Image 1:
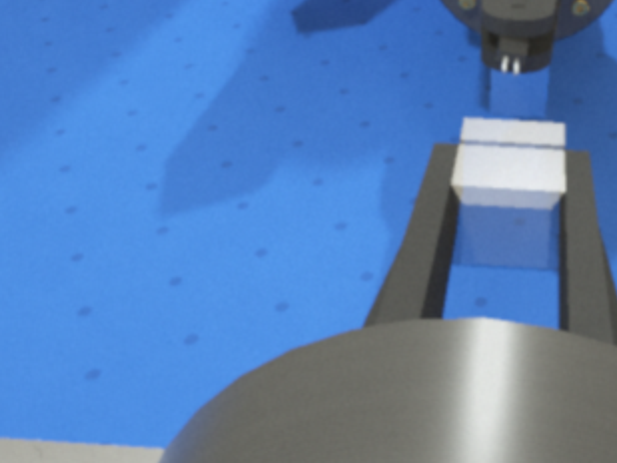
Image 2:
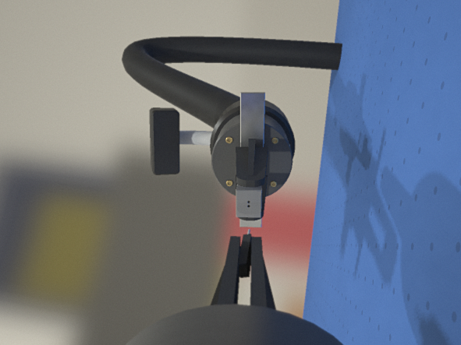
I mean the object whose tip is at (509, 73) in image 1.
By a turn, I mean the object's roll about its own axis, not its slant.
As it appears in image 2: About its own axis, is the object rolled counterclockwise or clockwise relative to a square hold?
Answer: counterclockwise

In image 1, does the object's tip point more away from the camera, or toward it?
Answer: toward
